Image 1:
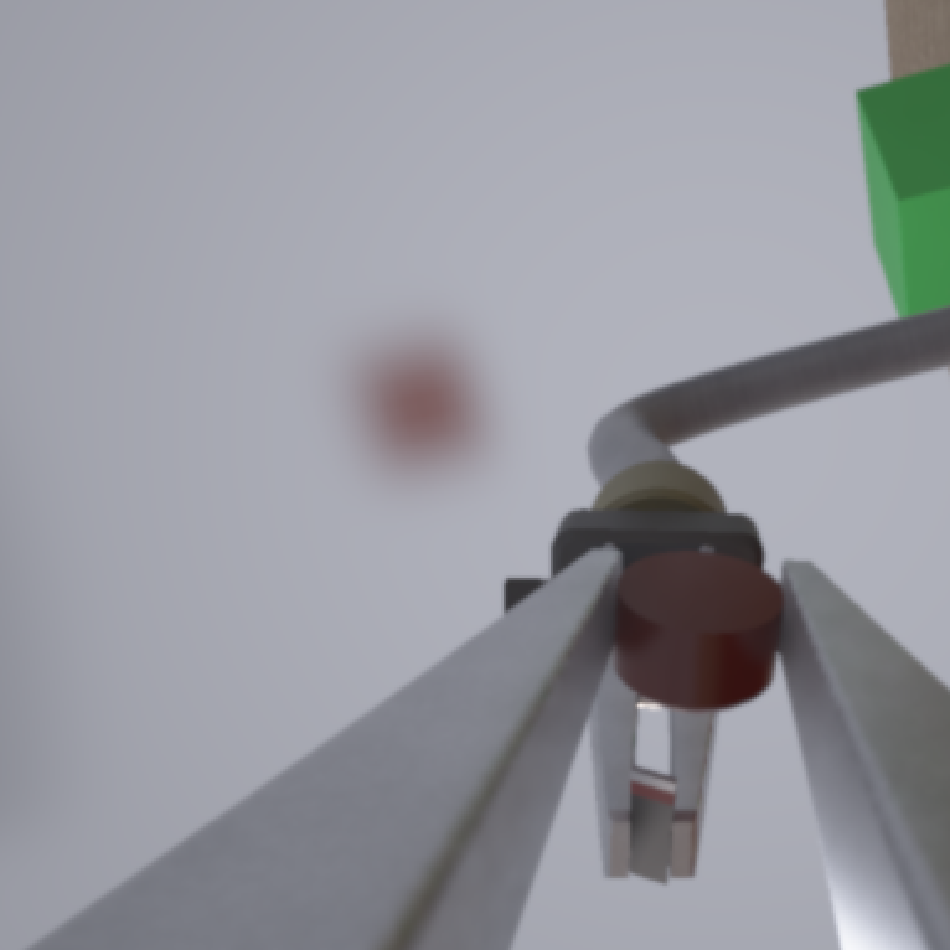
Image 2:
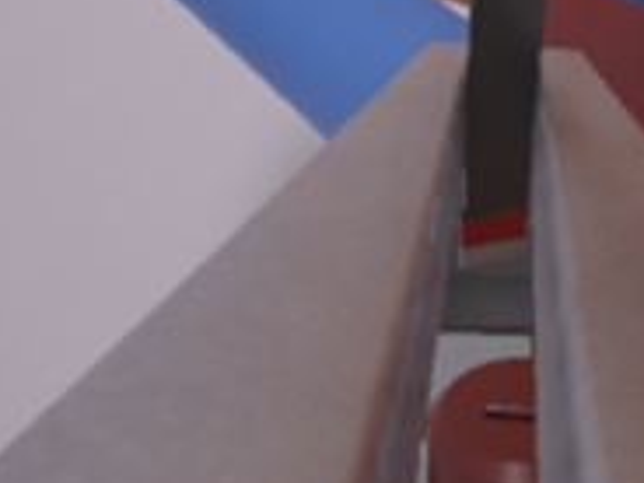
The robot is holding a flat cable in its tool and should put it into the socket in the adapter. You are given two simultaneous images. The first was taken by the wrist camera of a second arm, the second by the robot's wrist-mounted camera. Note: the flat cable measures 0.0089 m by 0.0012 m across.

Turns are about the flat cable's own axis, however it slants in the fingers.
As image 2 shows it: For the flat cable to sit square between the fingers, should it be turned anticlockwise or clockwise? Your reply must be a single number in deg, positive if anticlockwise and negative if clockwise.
-17
